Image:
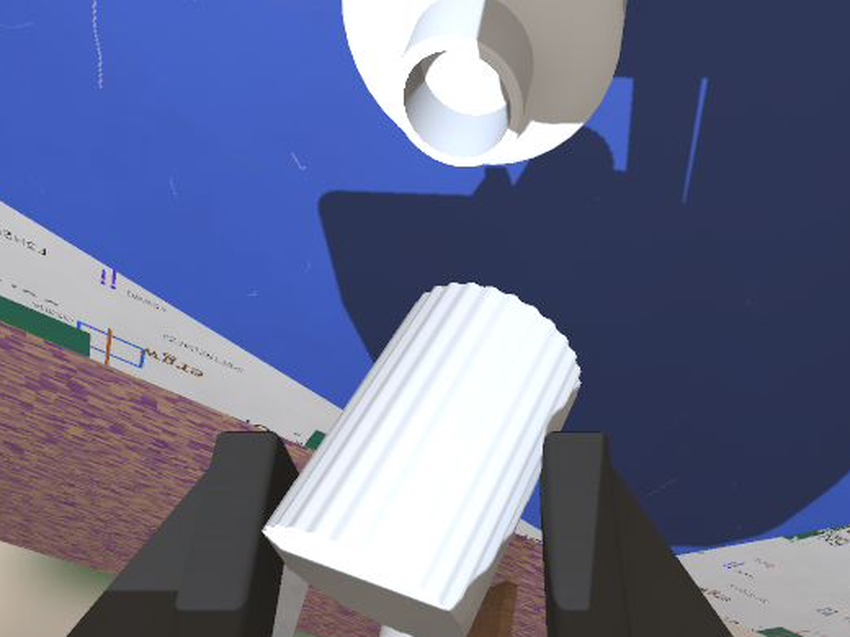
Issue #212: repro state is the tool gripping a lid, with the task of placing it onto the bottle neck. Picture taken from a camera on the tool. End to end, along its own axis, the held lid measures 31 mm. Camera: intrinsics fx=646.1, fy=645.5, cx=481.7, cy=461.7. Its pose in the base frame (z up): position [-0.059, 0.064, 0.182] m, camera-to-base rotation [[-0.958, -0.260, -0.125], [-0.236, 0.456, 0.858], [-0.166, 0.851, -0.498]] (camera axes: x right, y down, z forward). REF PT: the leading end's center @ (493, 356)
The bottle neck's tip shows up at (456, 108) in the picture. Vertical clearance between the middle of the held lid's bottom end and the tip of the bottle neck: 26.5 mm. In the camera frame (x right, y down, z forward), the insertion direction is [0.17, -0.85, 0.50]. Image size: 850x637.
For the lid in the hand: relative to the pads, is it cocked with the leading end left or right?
Right

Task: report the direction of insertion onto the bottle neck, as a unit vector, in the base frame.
[0.00, 0.00, -1.00]

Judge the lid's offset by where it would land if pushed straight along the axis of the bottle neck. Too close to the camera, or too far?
Too far.

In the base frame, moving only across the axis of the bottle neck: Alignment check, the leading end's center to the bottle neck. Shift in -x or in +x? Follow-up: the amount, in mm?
+x, 11.7 mm

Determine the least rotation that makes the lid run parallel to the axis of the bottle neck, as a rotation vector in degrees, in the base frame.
[3, -14, 0]

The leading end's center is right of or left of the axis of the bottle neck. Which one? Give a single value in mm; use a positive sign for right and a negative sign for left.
11.4

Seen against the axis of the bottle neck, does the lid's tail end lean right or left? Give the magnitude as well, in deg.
Left, 14°

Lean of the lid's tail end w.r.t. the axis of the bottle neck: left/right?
Left

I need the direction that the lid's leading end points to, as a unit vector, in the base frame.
[-0.24, -0.05, -0.97]

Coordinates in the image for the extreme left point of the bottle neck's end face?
(391, 87)

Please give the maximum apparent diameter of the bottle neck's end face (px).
140 px

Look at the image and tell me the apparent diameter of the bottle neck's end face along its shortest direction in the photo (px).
122 px

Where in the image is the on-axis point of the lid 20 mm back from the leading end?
(415, 495)

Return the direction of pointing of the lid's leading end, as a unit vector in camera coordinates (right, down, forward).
[0.41, -0.79, 0.47]

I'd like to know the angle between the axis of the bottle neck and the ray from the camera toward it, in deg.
33°

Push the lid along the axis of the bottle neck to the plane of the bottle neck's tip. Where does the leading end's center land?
(523, 206)

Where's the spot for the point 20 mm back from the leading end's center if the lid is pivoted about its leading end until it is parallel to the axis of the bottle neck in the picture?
(462, 508)

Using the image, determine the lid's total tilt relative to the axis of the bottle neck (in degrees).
14°
